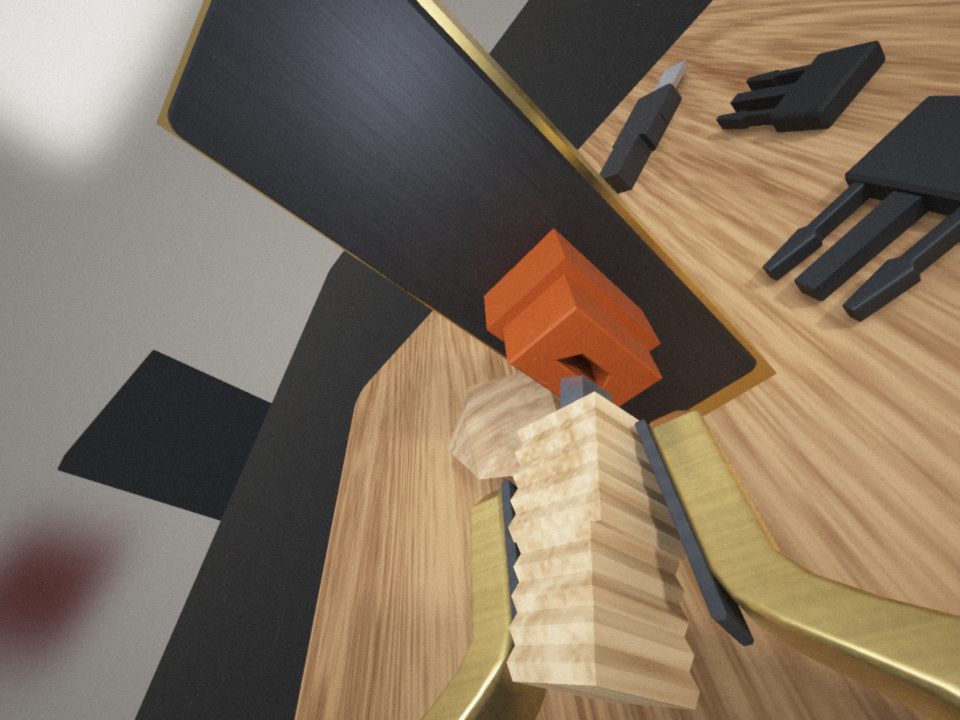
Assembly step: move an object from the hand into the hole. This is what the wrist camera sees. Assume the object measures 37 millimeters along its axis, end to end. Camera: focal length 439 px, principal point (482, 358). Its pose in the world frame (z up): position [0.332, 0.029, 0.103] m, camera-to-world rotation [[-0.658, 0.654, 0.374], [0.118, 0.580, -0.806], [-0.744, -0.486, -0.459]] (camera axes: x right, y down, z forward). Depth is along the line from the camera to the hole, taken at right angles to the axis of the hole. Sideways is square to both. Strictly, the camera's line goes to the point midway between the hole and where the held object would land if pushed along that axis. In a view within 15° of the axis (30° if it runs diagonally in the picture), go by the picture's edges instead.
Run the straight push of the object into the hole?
No. Tilt the object's rear end 12 deg right and 5 deg towards the camera, pivoting on its leading end. Twist it 3 deg clockwise, as seen from its rear end. Shift the object 2.3 mm away from the camera. Then push it straight in.

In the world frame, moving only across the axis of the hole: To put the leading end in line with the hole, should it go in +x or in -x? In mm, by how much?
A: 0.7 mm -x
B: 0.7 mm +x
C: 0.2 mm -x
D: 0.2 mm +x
B

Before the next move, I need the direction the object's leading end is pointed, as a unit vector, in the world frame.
[-0.34, -0.94, -0.01]

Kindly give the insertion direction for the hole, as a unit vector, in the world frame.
[-0.11, -0.99, 0.00]

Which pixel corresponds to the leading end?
(590, 388)

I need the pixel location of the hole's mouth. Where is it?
(587, 371)

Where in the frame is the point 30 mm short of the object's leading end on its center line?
(599, 613)

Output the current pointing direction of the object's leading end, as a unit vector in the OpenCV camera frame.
[0.12, -0.76, 0.64]

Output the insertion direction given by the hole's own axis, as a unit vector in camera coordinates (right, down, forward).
[-0.04, -0.65, 0.76]

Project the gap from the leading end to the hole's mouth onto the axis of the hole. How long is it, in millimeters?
5.8 mm

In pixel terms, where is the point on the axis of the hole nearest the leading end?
(596, 397)

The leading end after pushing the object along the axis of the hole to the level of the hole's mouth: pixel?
(581, 362)
